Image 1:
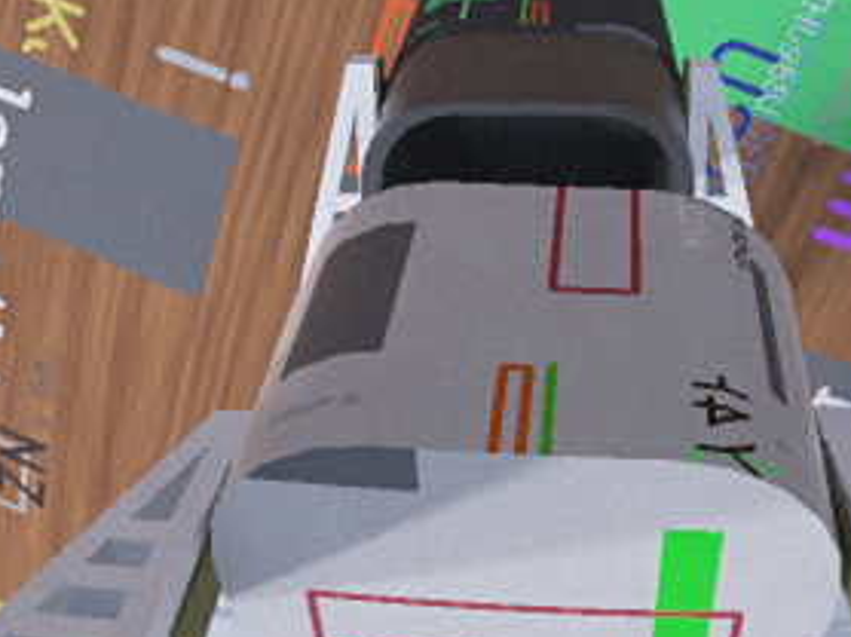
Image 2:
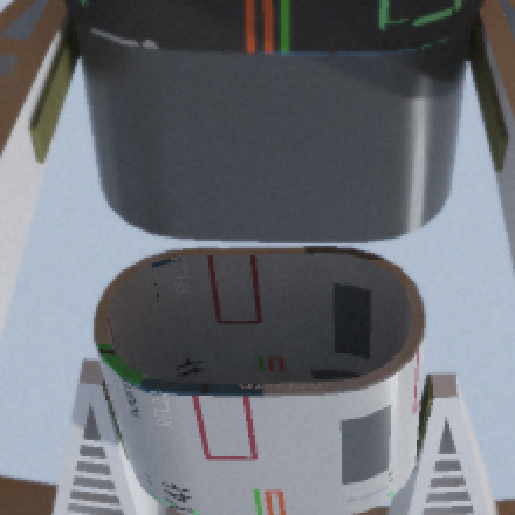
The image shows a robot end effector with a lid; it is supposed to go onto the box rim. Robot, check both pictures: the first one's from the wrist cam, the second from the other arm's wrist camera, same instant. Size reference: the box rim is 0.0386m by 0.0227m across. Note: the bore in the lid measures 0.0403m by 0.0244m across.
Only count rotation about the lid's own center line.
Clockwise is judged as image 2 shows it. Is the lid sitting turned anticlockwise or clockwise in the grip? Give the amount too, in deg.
2° anticlockwise
